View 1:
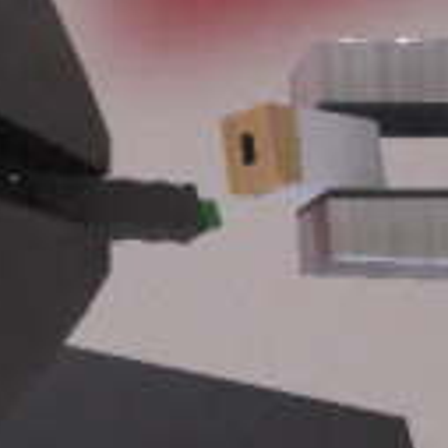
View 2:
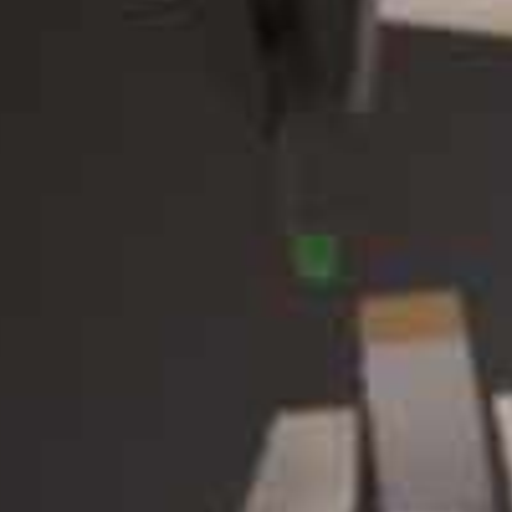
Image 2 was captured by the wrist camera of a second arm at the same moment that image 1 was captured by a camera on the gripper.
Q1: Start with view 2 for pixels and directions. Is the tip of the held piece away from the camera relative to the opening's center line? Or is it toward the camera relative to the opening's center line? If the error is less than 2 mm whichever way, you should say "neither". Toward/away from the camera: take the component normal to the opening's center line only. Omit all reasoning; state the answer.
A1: neither

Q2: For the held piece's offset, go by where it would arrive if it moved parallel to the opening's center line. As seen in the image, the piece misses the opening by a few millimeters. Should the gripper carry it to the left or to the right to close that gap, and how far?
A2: To the right, 9.1 mm

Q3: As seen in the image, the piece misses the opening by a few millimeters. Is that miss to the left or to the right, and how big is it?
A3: To the left, 9.1 mm

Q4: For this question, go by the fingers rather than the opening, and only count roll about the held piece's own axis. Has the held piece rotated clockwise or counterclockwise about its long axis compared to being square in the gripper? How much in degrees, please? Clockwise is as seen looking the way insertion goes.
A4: Unclear from this view: probably between 3° counterclockwise and 40° counterclockwise. A closer look or another angle would help.

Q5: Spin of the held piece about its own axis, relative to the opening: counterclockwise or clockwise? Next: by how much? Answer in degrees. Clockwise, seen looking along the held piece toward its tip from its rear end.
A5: Unclear from this view: somewhere between 2° clockwise and 36° counterclockwise. I'd look again from closer, or from another side.
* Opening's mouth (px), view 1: [248, 148]
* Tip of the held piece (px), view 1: [214, 215]
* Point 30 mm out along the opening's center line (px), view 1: [75, 127]
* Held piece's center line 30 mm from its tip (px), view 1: [30, 203]
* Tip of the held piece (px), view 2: [318, 271]
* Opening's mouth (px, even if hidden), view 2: [409, 318]
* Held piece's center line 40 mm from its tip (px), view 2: [297, 31]
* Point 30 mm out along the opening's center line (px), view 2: [379, 117]
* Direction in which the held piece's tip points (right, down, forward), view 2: [0.12, 0.73, -0.67]
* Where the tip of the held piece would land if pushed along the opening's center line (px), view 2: [323, 330]
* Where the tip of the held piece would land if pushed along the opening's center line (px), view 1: [255, 218]

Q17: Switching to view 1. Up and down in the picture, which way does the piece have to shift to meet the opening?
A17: Up

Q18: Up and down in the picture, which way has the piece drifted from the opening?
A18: Down

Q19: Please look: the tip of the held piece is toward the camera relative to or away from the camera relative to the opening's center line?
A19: Toward

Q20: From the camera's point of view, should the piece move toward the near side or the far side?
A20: Toward the far side.
